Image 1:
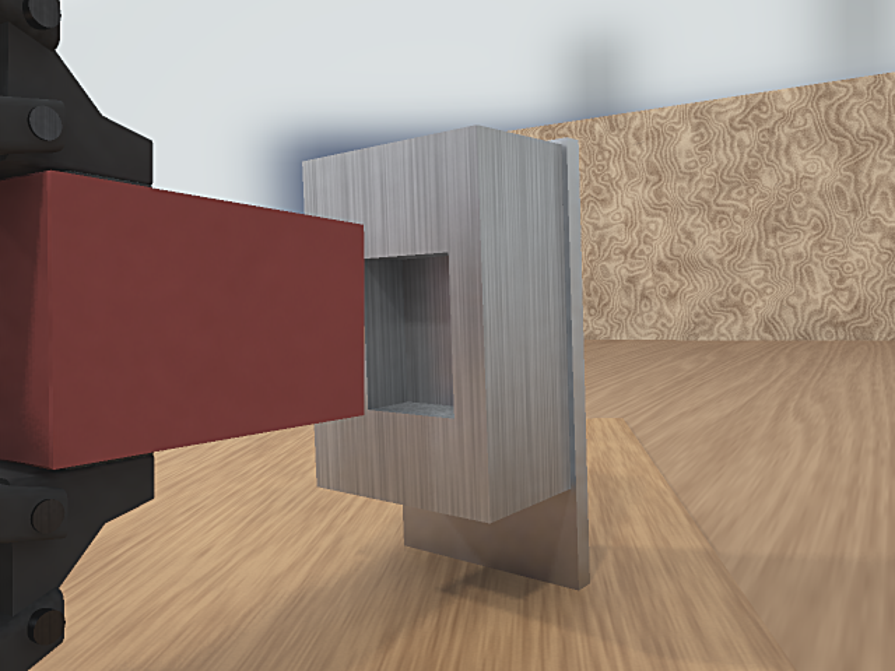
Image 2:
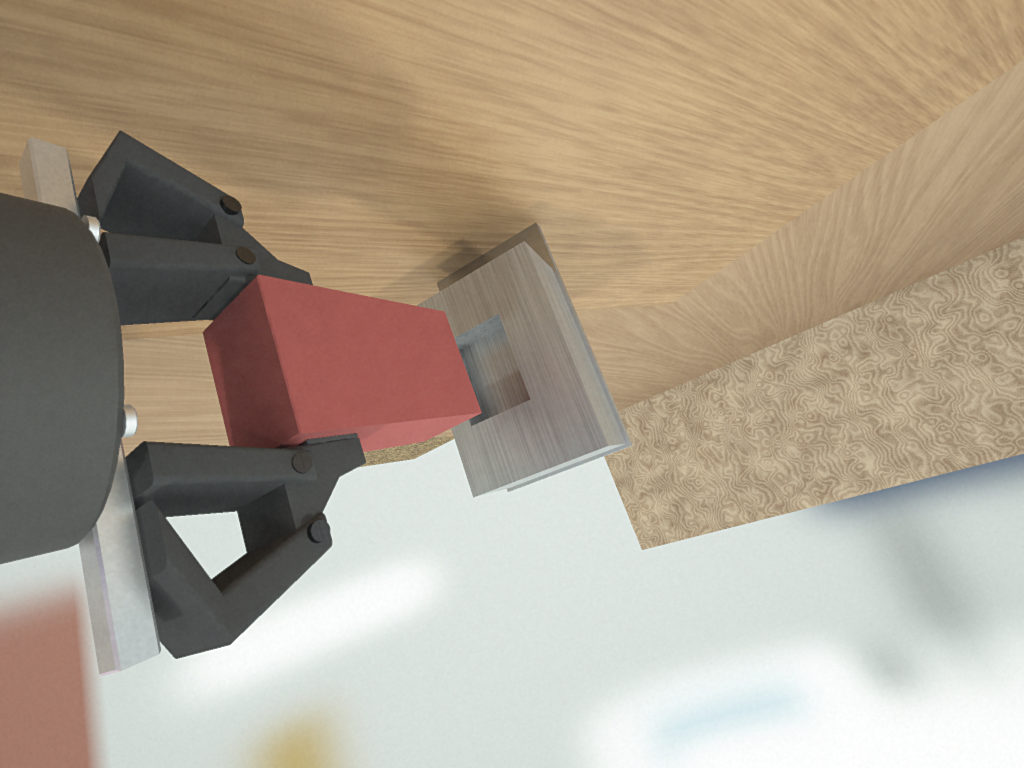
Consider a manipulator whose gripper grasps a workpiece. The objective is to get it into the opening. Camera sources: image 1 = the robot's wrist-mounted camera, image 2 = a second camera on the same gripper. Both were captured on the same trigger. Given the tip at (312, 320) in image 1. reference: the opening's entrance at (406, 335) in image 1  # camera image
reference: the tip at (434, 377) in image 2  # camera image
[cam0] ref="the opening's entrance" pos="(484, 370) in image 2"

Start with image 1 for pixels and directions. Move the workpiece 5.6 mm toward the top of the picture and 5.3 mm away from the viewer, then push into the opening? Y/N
No. That move goes the wrong way. Tilt the workpiece's back end 2° toward the bottom of the picture and 9° away from the viewer, pivoting on its tip. Move the workpiece 5.6 mm toward the bottom of the picture and 5.3 mm away from the viewer. Then slide it straight in.
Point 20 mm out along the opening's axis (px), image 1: (350, 341)
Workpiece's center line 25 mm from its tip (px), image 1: (226, 320)
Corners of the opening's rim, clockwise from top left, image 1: (361, 258), (448, 252), (454, 418), (368, 409)
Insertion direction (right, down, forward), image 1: [0.65, -0.06, 0.76]
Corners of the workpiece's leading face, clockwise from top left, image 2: (393, 346), (445, 311), (482, 412), (424, 441)
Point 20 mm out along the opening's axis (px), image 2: (462, 363)
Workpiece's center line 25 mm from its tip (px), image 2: (384, 377)
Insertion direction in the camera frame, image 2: [0.42, 0.10, 0.90]
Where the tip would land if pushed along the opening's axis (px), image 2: (479, 386)
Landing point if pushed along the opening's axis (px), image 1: (419, 312)
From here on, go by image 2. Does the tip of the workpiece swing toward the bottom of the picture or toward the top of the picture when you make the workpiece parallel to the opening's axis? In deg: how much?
8° down
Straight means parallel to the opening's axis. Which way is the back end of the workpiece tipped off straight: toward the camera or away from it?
The back end is tipped away from the camera.
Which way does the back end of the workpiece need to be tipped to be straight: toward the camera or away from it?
The back end needs to be tipped toward the camera.
